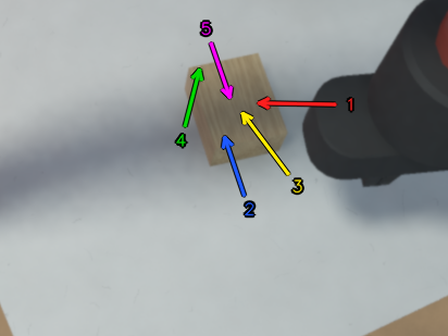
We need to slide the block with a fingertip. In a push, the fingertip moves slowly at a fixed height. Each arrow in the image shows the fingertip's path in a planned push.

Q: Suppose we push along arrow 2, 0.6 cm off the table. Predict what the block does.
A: It slides, and turns clockwise by about 10° (seen from above).

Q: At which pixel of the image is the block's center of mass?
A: (234, 109)

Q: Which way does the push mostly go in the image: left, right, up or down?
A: up

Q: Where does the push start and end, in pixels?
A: From (244, 195) to (224, 137)
